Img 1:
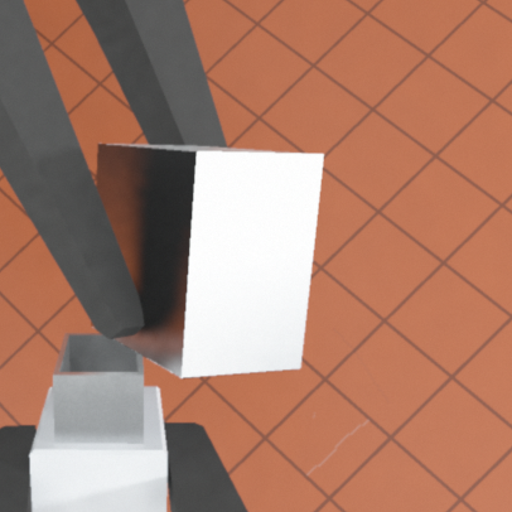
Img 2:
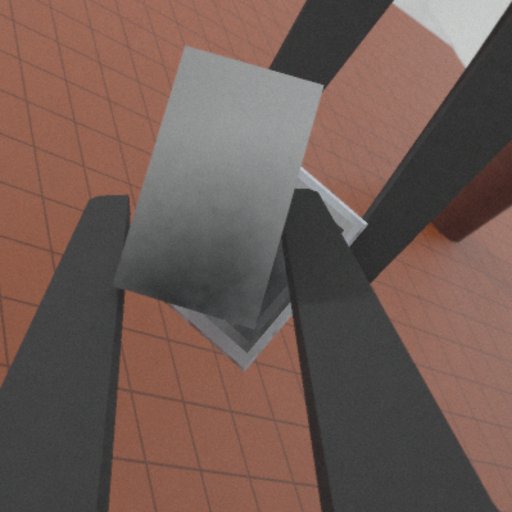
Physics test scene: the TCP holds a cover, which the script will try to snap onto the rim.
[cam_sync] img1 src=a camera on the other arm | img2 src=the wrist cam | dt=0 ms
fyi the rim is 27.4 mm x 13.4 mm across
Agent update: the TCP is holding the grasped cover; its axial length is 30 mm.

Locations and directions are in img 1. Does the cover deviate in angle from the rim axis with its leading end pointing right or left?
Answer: left

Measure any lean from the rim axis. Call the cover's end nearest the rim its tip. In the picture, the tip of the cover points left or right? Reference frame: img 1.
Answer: left

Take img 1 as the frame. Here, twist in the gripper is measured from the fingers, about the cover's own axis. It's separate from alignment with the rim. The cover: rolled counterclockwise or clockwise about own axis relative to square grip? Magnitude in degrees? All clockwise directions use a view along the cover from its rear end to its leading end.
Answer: clockwise, 18°

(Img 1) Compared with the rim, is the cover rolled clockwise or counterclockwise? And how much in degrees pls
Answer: counterclockwise, 24°

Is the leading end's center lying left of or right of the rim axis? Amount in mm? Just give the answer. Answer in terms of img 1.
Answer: right, 14 mm

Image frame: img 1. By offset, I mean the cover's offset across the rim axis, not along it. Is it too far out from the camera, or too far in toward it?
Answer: Too far in toward the camera, 2 mm.

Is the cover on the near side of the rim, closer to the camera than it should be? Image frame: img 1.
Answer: Yes
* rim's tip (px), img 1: [100, 351]
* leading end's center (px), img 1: [186, 347]
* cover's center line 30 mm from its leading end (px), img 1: [200, 150]
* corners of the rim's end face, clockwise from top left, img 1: [65, 332], [141, 332], [144, 375], [52, 375]
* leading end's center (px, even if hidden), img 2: [216, 198]
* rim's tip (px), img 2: [270, 262]
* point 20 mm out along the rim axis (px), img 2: [285, 267]
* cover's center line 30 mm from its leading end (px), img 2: [219, 184]
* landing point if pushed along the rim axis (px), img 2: [216, 198]
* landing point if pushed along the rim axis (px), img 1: [186, 355]

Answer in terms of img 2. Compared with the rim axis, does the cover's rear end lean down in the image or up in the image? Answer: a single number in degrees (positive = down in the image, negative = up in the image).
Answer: -2

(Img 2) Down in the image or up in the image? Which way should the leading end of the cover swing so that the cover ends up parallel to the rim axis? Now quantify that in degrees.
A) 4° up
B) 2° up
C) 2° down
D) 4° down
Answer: B
